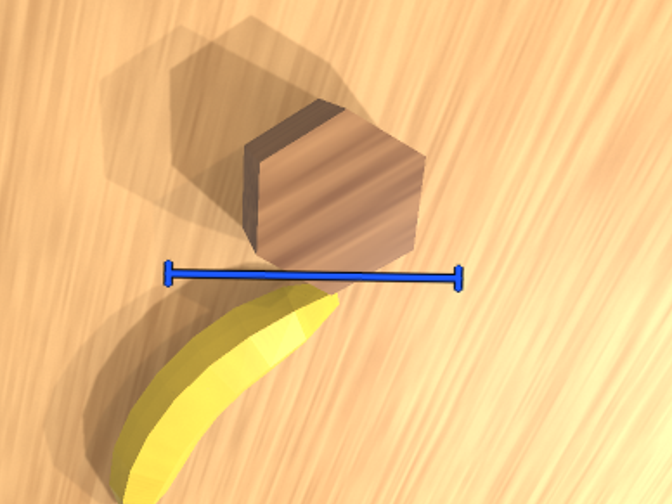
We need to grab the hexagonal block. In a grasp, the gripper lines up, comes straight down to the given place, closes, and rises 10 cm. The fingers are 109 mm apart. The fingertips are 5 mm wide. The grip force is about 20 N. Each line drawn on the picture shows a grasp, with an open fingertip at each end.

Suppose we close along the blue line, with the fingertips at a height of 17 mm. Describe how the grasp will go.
It slips out as the fingers close.
